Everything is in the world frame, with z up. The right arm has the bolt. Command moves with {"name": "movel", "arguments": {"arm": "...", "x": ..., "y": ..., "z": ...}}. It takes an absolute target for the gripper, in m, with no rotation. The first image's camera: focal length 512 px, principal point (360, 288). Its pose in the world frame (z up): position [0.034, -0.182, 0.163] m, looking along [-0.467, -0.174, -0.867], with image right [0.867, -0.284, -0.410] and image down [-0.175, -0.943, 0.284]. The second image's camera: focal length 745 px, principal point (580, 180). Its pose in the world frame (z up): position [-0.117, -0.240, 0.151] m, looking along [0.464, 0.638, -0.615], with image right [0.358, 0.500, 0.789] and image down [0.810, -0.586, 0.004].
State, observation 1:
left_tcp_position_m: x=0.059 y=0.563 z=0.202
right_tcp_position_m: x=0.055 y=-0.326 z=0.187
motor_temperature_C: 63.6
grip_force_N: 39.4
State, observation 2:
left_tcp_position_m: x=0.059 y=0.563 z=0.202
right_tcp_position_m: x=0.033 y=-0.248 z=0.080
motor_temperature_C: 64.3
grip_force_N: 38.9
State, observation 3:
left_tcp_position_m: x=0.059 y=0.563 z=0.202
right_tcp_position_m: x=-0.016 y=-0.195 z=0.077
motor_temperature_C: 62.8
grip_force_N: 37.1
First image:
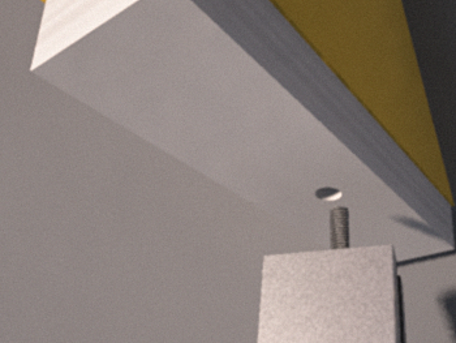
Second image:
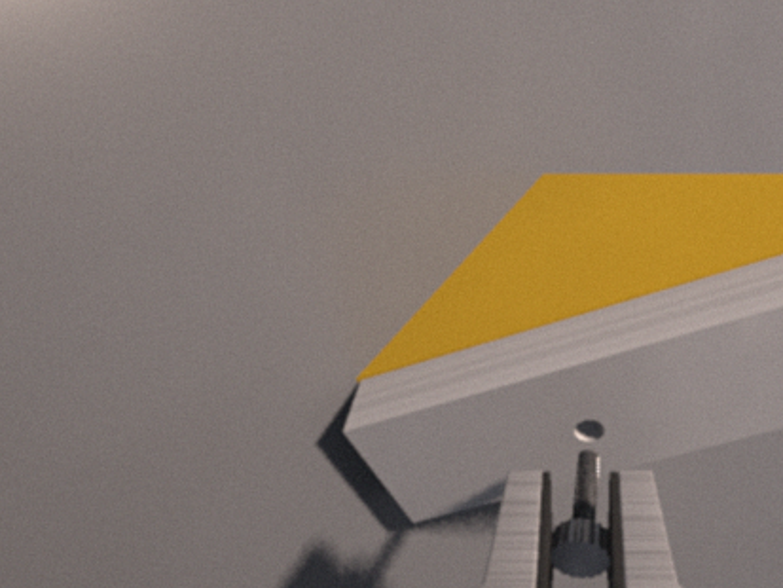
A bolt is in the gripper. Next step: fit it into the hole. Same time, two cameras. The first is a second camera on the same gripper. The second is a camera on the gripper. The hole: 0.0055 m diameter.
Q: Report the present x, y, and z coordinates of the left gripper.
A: x=0.059 y=0.563 z=0.202

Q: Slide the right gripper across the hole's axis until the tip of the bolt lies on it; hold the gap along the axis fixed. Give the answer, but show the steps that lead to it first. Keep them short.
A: Now at x=-0.016 y=-0.195 z=0.077
Move by x=-0.002 y=0.000 z=0.001
x: -0.016 - 0.002 = -0.018
y: -0.195 + 0.000 = -0.195
z: 0.077 + 0.001 = 0.078
Final answer: {"name": "movel", "arguments": {"arm": "right", "x": -0.018, "y": -0.195, "z": 0.078}}
